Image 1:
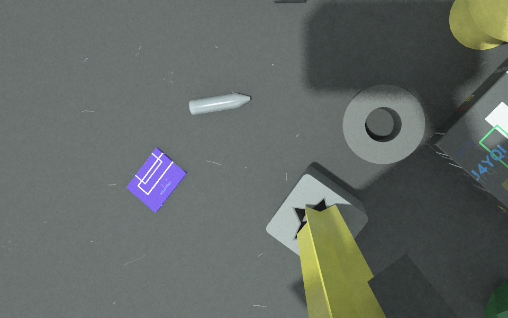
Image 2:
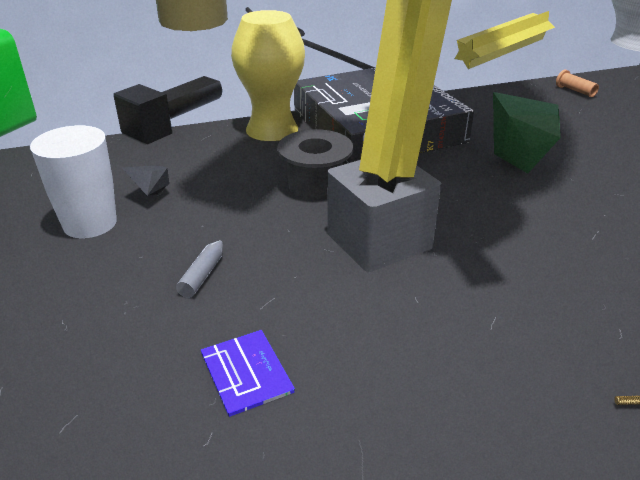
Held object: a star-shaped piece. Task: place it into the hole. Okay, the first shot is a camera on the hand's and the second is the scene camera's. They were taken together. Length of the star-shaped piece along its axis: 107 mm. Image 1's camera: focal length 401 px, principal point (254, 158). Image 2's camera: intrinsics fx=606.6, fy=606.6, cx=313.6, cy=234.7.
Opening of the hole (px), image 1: (315, 224)
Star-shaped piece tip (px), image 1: (320, 225)
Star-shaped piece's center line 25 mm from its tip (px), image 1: (327, 244)
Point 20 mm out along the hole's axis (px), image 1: (314, 235)
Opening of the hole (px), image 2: (383, 176)
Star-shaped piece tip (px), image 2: (385, 170)
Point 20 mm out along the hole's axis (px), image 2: (386, 135)
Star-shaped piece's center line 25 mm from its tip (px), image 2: (396, 116)
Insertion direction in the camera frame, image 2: [0.01, 0.81, 0.58]
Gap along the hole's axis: 2 mm
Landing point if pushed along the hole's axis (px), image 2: (385, 174)
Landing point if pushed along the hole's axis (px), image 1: (320, 224)
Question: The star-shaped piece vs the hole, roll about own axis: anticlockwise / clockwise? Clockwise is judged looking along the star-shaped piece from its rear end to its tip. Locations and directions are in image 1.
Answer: Clockwise
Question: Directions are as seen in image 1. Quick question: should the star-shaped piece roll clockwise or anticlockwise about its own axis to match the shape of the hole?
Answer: Anticlockwise
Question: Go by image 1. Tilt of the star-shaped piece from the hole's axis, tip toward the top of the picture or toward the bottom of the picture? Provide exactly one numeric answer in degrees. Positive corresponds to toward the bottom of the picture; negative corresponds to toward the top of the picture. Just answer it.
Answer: -4
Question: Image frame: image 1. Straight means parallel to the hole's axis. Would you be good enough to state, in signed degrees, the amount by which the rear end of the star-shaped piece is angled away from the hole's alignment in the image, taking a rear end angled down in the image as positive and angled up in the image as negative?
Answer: +4°
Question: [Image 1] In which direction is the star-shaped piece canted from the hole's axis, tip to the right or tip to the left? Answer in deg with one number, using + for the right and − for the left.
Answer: -7
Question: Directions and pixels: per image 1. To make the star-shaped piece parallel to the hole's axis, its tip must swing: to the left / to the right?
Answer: Right
